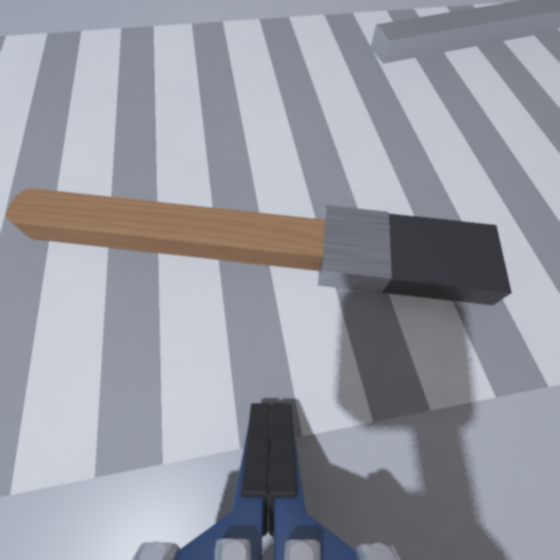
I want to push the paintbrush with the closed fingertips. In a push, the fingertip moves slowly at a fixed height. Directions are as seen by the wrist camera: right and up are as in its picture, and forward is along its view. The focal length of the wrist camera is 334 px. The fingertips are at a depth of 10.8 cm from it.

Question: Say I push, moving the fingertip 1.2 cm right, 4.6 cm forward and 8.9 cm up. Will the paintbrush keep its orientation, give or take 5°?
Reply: No
